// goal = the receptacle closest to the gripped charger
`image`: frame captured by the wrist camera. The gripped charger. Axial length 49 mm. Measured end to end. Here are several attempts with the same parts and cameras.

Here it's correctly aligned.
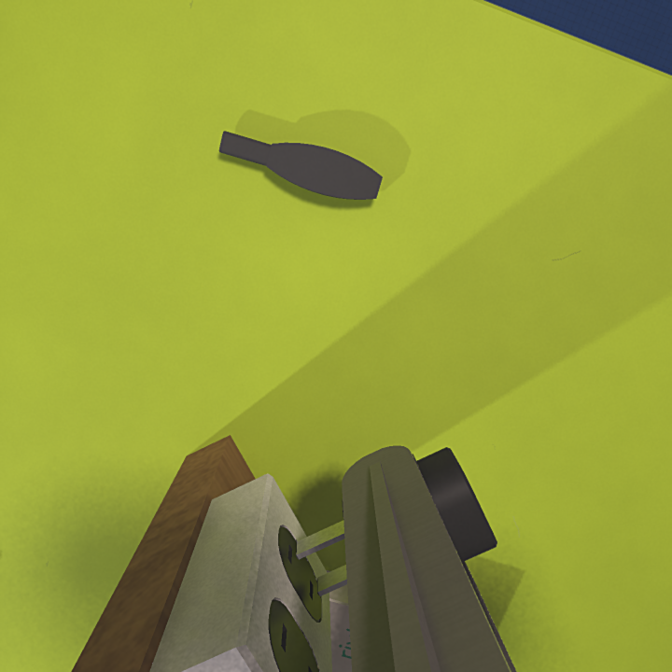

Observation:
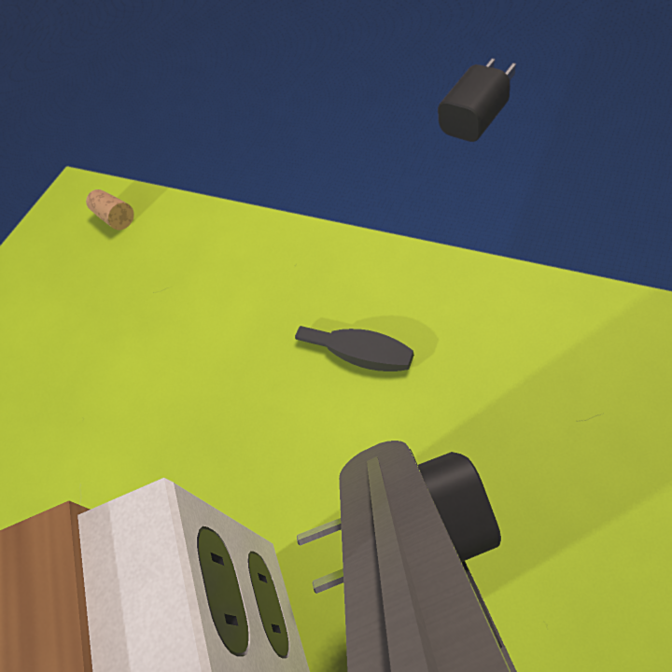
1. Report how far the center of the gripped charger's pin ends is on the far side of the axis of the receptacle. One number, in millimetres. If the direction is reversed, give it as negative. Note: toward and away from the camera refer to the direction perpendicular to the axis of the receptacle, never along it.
1.2

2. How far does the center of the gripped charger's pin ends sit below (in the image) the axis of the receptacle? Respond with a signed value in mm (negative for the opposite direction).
-5.2

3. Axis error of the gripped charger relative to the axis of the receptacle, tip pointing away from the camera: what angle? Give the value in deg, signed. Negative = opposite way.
-8

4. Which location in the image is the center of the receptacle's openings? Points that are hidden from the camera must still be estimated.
(269,602)

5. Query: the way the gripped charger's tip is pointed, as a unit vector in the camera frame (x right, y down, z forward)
[-0.94, 0.32, -0.13]

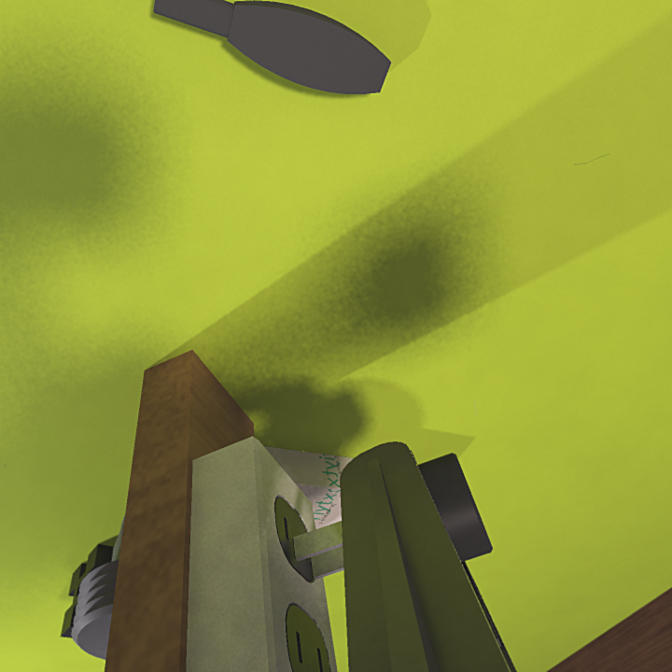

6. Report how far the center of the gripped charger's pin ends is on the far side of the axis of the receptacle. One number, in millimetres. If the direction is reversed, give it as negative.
-0.1

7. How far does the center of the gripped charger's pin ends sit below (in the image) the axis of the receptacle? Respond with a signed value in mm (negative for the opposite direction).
5.8

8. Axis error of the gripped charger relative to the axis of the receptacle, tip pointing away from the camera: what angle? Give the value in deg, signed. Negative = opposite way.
-1

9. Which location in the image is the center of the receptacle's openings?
(295,538)

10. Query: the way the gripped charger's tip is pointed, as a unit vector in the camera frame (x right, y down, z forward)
[-0.92, 0.36, 0.13]
